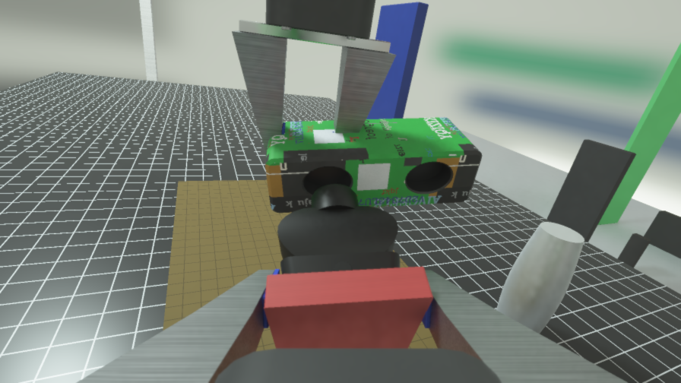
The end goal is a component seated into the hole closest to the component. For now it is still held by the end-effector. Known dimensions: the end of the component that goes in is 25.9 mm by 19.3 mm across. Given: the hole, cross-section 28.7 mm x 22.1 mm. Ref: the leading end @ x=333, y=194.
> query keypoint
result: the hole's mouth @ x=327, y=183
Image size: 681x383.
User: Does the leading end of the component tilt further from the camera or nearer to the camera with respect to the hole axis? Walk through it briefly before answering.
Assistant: If it were straight, the component would be seen about 37° from end-on
It's seen about 46° from end-on
Its back end leans 46 - 37 = 9° further from the camera, so its leading end points nearer to the camera
=> nearer

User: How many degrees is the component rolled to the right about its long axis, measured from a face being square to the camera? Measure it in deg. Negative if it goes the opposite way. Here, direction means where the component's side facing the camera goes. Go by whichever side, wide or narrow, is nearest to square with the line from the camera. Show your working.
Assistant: Across its leading end, its midline runs from x=314, y=195 to x=353, y=194
Square to the camera, that would run from x=314, y=196 to x=353, y=192
So it's rolled about 5° to the right
=> 5

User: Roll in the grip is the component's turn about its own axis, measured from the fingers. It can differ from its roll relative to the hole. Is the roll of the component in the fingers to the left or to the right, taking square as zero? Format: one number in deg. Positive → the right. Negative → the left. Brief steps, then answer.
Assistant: Across its leading end, its midline runs from x=314, y=195 to x=353, y=194
Square in the fingers, that would run from x=314, y=195 to x=353, y=193
So it's rolled about 1° to the right
=> 1

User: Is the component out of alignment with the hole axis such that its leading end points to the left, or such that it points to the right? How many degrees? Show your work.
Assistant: Leading end at x=333, y=194
50 mm back along its center line: x=341, y=272
If it were straight, that would be at x=345, y=261
The difference has a component of 5.8 px to the left
At about 2.23 px/mm, that's 5.8 / 2.23 = 2.6 mm
Its back end leans asin(2.6 / 50) = 3° that way, so its leading end points to the right
=> right, 3 degrees

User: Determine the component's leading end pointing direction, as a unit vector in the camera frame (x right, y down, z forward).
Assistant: [-0.08, -0.71, 0.70]

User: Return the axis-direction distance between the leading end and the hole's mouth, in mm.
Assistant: 12.0 mm

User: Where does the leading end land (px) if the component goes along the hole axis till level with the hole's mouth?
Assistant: x=331, y=182
